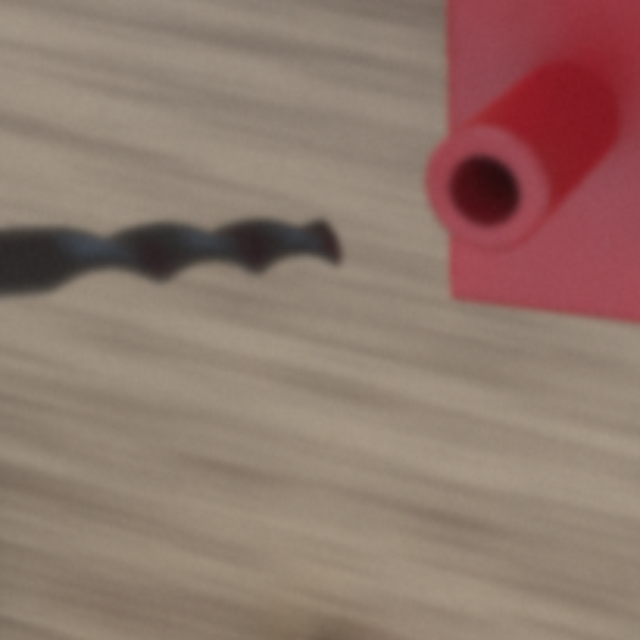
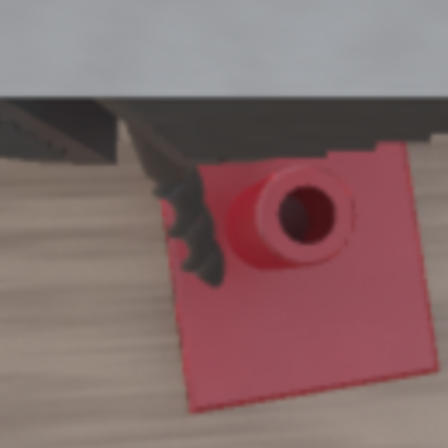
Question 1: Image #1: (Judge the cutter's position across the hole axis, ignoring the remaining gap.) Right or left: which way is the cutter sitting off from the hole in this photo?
left
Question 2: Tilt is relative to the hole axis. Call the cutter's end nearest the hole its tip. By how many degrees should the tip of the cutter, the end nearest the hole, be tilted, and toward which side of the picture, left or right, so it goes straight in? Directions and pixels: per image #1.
10° to the left
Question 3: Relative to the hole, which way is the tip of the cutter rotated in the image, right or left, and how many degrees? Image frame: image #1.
Right, 10 degrees
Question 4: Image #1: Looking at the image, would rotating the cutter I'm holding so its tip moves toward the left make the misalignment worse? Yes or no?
No
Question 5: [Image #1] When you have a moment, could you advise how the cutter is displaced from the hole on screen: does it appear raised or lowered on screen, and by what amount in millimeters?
Lowered, 4 mm
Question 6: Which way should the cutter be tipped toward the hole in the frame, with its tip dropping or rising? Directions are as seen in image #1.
rising
